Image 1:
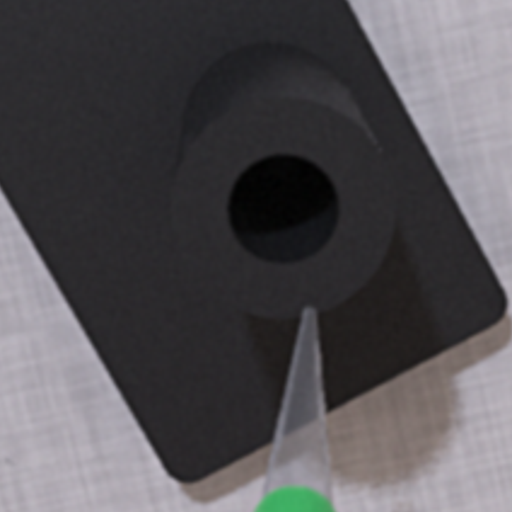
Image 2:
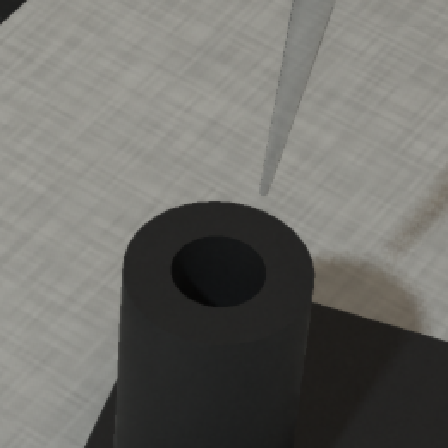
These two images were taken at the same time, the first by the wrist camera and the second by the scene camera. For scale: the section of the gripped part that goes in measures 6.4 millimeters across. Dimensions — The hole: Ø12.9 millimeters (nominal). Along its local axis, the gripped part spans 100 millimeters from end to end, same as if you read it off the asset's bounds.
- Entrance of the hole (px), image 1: (283,209)
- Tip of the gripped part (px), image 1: (309,312)
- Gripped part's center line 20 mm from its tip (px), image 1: (304,387)
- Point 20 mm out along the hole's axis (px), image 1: (291,256)
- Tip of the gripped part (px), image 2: (263,192)
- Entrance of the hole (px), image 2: (218,271)
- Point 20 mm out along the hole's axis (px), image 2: (227,167)
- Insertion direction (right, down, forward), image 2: [-0.02, 0.63, 0.78]
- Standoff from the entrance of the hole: 6.4 mm
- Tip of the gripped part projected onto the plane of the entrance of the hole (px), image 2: (260,224)
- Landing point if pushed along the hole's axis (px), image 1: (306,295)
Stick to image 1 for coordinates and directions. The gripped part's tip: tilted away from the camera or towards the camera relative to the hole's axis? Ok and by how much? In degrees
3 deg towards
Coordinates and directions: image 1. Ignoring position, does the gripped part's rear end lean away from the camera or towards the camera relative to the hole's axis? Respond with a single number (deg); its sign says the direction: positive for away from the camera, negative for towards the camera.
3
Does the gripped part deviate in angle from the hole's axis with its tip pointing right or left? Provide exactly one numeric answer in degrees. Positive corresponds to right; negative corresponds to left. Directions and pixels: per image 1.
5
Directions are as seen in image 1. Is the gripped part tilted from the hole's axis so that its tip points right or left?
Right
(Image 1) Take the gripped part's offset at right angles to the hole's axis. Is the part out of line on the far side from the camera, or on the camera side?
On the far side from the camera, 10.5 mm.
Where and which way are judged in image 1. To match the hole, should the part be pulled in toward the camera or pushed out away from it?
Pulled in
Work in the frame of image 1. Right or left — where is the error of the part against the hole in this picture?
Right
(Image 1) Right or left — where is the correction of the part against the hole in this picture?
Left
